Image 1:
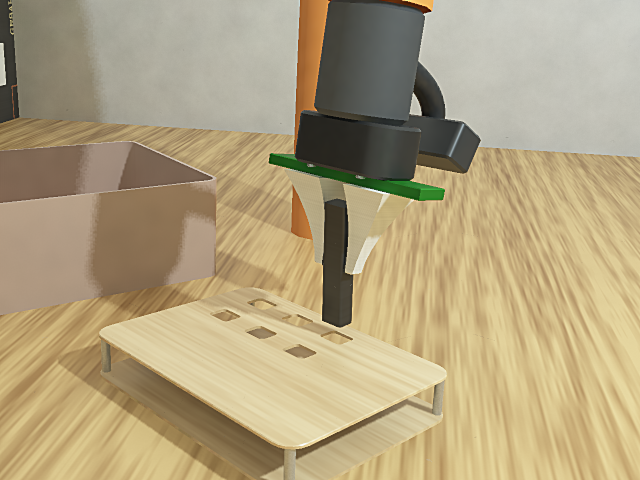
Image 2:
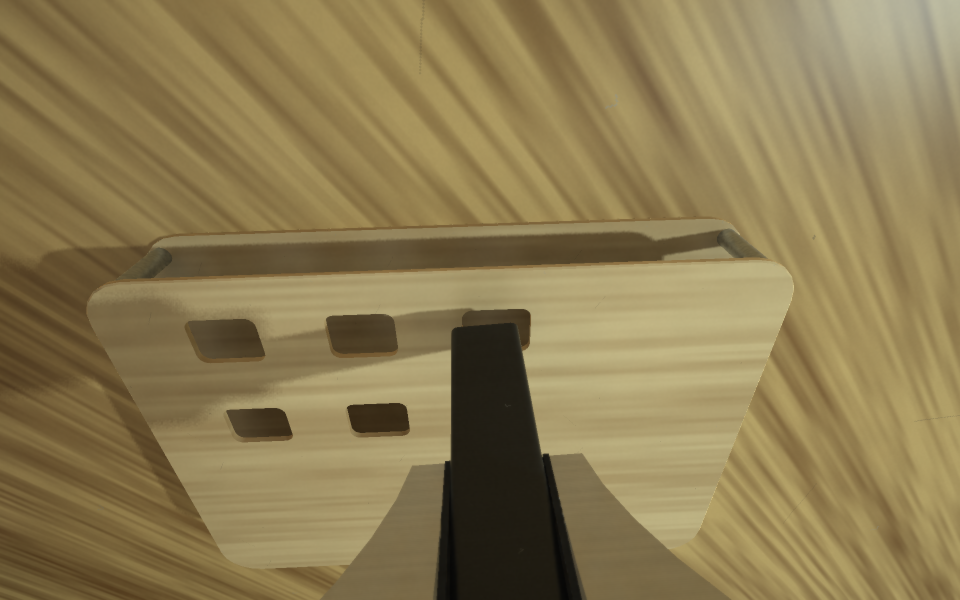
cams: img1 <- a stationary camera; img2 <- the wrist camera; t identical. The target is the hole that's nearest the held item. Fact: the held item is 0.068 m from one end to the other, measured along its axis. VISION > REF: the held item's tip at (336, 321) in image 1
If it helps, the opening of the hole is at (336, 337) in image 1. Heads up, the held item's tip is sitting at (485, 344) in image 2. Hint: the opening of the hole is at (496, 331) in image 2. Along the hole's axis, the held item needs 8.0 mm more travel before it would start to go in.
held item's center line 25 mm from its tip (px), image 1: (338, 279)
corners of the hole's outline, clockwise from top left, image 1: (318, 335), (334, 329), (354, 339), (339, 345)
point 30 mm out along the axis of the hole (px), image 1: (339, 286)
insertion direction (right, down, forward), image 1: [-0.04, 0.95, 0.30]
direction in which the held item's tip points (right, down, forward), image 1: [-0.02, 0.94, 0.33]
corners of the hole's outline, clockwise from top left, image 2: (461, 310), (531, 308), (529, 351), (463, 353)
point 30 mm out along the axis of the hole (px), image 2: (507, 429)
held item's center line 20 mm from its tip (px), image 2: (491, 414)
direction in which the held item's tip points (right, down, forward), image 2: [-0.05, -0.57, 0.82]
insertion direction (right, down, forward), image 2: [-0.04, -0.54, 0.84]
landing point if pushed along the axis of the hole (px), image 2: (484, 323)
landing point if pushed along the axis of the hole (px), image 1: (336, 334)
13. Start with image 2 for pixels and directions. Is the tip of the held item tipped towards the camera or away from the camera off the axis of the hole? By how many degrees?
2.3° towards
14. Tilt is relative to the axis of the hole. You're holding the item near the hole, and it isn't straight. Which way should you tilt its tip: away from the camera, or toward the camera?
away
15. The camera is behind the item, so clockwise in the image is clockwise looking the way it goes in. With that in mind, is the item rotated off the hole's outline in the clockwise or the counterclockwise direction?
It's rotated off in the counterclockwise direction.
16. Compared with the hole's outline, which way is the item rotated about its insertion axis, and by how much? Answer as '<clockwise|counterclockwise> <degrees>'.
counterclockwise 2.7
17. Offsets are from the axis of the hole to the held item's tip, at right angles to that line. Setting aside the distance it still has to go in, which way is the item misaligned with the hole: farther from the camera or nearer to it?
Nearer
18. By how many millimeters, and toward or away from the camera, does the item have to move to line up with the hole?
3 mm away from the camera.
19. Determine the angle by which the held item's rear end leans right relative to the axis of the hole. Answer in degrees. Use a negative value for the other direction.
+0.5
